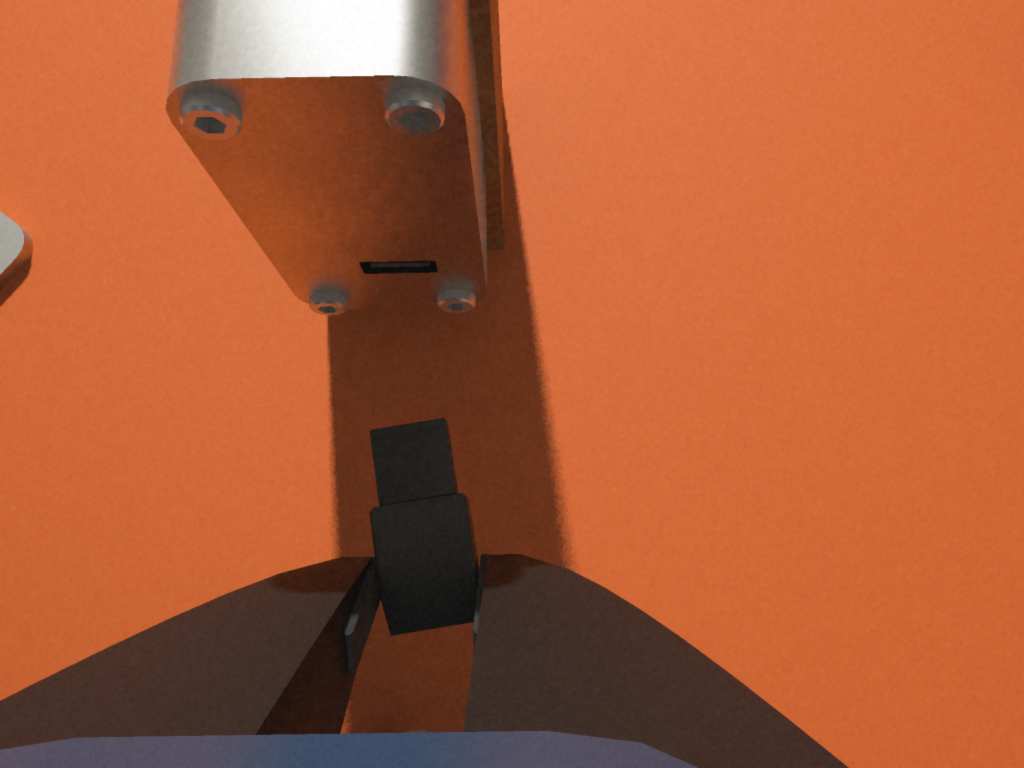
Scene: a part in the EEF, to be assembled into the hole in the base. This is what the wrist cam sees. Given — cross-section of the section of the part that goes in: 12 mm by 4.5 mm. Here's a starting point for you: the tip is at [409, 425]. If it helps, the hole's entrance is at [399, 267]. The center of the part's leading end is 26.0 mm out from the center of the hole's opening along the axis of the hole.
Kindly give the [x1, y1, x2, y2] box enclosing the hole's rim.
[358, 260, 438, 274]

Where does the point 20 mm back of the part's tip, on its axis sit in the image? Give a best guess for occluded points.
[426, 553]

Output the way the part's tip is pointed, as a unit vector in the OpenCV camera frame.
[-0.16, -0.97, 0.20]

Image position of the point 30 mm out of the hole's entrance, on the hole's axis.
[394, 447]

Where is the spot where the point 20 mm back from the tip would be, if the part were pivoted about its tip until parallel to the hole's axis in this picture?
[406, 554]

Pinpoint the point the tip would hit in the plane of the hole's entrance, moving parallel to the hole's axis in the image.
[412, 272]

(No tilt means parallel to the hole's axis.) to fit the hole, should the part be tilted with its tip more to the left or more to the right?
right

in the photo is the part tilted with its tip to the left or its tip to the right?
left

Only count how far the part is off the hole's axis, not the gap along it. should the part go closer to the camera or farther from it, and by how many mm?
closer to the camera, 2.1 mm

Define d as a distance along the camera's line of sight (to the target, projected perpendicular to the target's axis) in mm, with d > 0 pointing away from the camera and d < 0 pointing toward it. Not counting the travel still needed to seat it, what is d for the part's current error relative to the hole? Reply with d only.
2.1

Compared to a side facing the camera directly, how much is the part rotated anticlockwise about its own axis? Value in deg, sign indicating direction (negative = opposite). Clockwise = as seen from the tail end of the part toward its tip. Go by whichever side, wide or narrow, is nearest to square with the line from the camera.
6

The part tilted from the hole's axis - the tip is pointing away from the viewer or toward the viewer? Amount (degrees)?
Toward, 4°

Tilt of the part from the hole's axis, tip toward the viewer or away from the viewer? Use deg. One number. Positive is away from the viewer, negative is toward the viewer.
-4

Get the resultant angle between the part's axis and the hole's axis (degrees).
10°
